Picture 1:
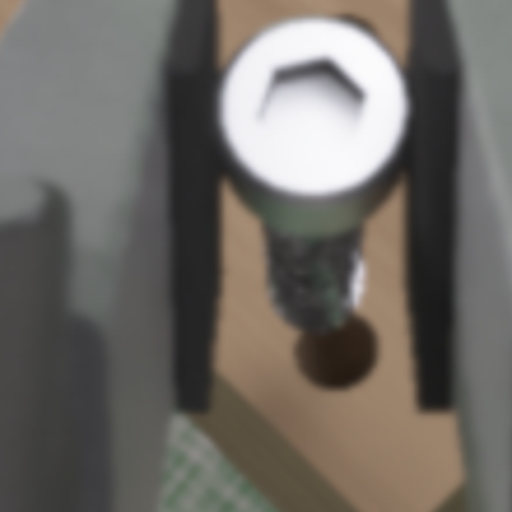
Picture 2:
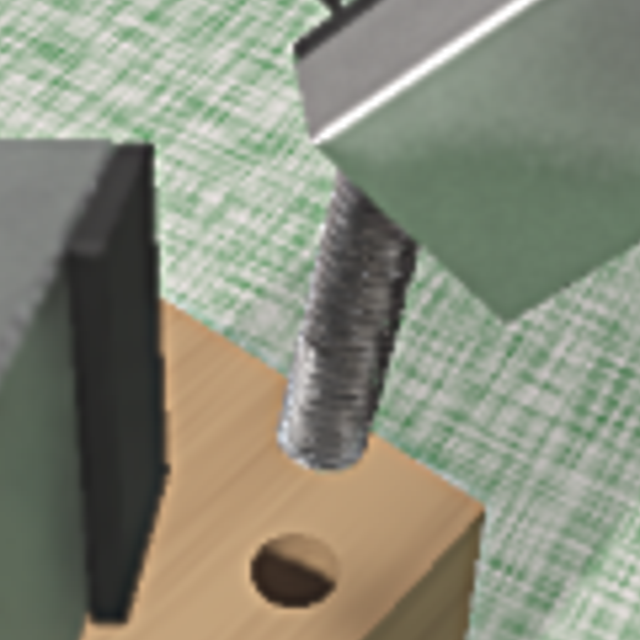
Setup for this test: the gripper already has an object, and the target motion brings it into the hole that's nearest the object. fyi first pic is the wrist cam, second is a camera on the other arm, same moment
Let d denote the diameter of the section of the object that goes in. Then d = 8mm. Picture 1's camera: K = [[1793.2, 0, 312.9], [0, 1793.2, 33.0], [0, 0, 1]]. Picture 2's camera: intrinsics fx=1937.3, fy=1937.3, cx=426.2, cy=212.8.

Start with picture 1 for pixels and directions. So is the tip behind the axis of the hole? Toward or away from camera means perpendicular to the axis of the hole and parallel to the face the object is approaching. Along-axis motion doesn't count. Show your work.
Picture 1: tip at (313, 289), hole at (336, 349)
Picture 2: tip at (320, 442), hole at (295, 570)
Let g be the gap along the axis, d the offset away from picture 1's camera, and s the offset to the right in picture 1
s ≈ -0.5 mm
In picture 1 it looks 5.4 mm out along the axis: 0.38 g + 0.93 d = 5.4
In picture 2 it looks 10.8 mm out along the axis: 0.57 g - 0.33 d + 0.75 s = 10.8
Solving: g = 18.6 mm, d = -1.8 mm
Answer: no
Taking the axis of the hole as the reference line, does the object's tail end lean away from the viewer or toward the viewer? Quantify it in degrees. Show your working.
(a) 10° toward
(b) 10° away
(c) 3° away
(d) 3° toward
If it were straight, the object would be seen about 24° from end-on
It's seen about 14° from end-on
Its tail end leans 24 - 14 = 10° toward the viewer, so its tip points away from the viewer
Answer: a
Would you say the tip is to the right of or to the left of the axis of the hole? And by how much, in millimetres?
0.5 mm left
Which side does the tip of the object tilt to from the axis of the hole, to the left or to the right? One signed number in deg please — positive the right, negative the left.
-4
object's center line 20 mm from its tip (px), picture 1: (313, 225)
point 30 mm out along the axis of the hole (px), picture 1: (297, 213)
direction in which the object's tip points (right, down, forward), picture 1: [0.00, 0.37, 0.93]
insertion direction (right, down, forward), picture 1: [0.12, 0.52, 0.85]
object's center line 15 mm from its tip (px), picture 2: (354, 308)
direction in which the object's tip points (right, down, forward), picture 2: [-0.21, 0.79, 0.58]
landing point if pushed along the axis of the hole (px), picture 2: (314, 569)
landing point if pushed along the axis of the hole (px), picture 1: (336, 367)
